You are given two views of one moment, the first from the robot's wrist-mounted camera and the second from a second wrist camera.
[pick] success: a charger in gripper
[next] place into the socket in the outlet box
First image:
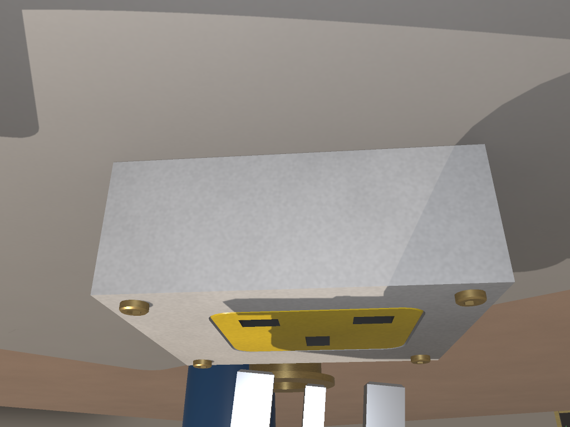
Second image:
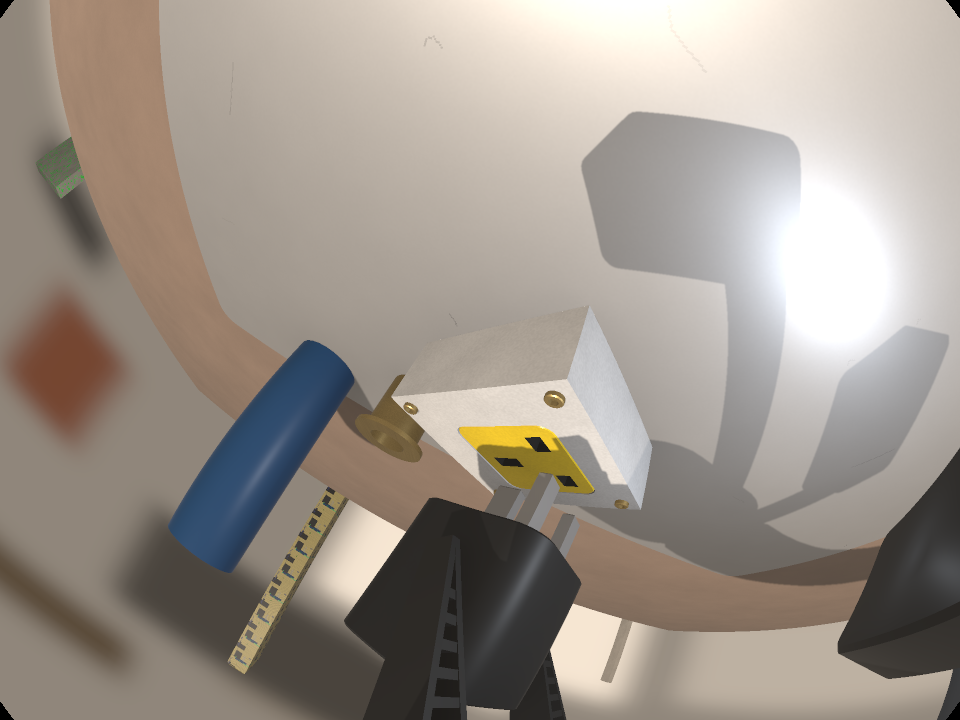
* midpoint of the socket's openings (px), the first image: (317, 333)
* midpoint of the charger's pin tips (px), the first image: (316, 382)
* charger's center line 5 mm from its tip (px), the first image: (315, 410)
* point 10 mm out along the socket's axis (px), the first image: (318, 382)
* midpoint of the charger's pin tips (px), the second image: (533, 494)
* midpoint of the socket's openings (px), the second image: (527, 463)
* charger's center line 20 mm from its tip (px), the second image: (502, 552)
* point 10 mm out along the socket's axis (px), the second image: (517, 490)
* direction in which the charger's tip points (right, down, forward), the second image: [0.48, -0.64, 0.60]
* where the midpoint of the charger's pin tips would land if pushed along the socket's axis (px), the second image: (545, 463)
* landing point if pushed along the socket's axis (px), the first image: (315, 325)
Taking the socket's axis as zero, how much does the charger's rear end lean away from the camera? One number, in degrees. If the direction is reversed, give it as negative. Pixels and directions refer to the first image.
3.3
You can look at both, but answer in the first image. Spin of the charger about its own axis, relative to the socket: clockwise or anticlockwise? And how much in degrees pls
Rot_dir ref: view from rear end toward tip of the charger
4.6° clockwise
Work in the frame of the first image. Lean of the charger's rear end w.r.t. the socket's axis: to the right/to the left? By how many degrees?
5.8° left
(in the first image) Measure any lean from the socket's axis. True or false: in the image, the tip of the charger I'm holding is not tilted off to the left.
True
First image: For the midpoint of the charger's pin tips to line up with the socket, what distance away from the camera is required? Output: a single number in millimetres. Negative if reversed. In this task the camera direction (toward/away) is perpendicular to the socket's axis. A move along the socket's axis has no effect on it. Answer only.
6.6
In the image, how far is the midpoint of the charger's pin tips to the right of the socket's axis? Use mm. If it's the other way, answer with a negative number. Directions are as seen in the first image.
-0.4
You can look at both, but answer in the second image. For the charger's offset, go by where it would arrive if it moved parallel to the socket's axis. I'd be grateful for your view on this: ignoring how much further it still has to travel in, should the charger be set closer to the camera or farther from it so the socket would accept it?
farther
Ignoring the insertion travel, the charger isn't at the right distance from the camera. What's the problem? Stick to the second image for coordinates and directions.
It's too close to the camera.
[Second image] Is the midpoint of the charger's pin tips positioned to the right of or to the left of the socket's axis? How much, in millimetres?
5.2 mm right
